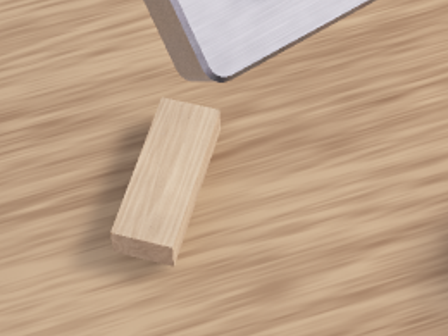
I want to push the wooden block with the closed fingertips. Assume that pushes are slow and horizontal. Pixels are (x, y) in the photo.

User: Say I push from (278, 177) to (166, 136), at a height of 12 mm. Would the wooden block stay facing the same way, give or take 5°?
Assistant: No
